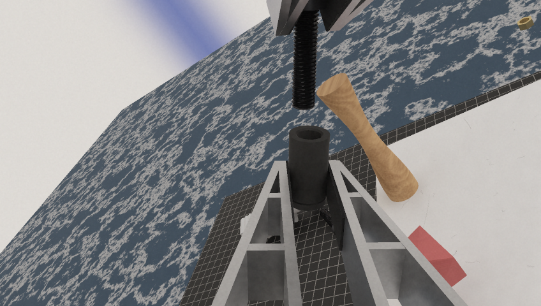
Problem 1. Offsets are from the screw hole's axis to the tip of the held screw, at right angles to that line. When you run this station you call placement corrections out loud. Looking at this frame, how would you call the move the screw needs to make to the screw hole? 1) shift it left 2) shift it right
2
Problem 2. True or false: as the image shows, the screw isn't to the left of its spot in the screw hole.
False
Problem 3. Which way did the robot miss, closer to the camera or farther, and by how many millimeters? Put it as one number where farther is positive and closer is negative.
+4.6 mm
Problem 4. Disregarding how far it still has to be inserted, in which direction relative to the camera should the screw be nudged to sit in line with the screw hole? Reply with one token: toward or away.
toward
